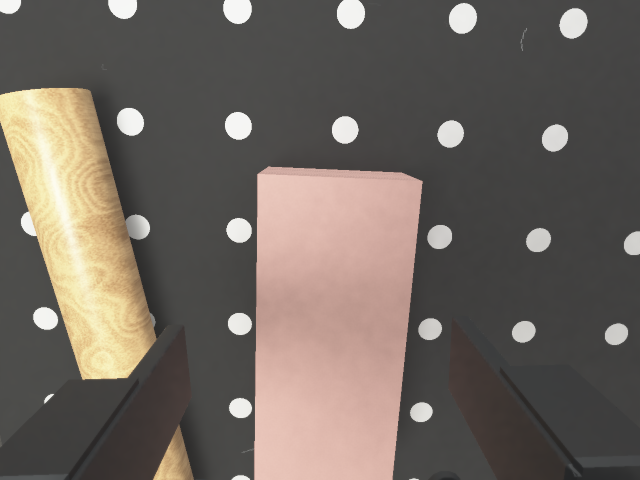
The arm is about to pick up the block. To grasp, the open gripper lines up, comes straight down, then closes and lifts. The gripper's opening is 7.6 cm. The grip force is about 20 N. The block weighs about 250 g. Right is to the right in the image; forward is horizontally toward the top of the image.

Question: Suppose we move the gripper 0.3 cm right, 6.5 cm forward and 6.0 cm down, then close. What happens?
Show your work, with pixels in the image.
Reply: Open fingertips: (227, 132) and (420, 127)
Their height above the table: 1.5 cm
Way in: clear.
Between the pads: nothing. They close 0.3 cm to the side of it.
Answer: The fingers miss it, and close on air.
